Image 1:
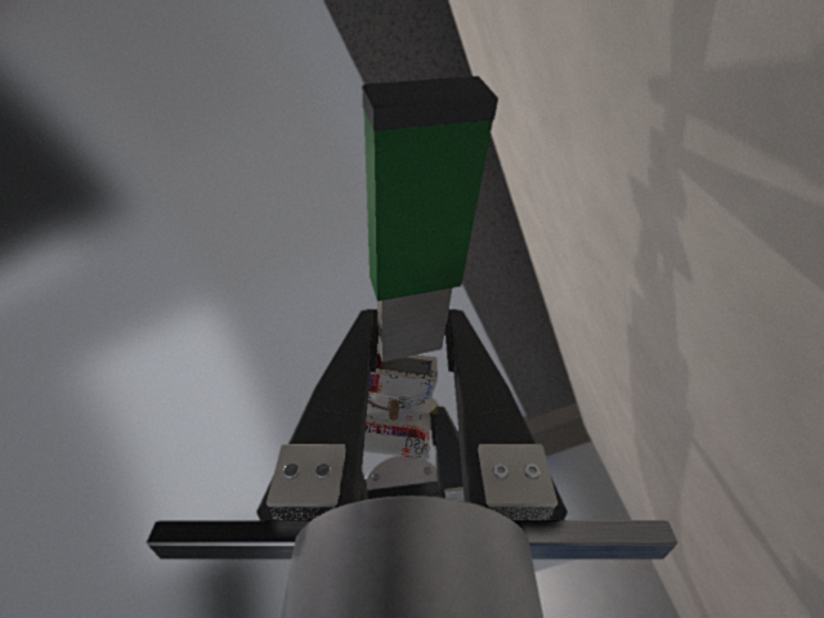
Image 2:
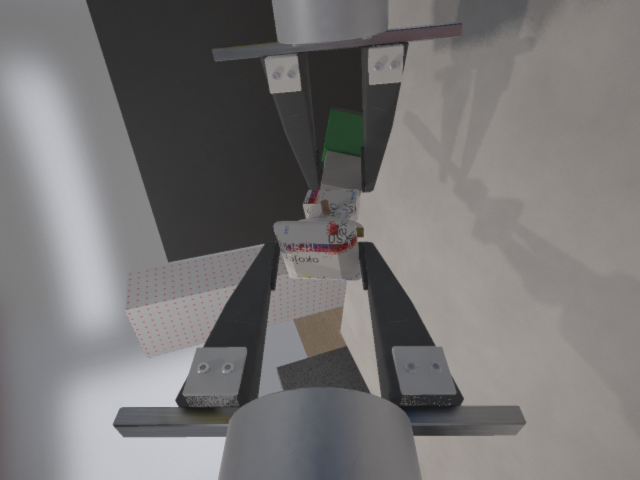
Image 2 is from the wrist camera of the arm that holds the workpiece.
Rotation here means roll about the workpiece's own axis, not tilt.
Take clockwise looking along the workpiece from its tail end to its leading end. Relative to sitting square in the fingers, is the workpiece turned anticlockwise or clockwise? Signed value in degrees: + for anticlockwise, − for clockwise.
9
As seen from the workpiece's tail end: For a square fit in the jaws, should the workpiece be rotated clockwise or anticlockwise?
Clockwise
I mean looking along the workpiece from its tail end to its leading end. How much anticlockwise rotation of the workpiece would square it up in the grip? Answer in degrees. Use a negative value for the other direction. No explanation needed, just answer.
-9
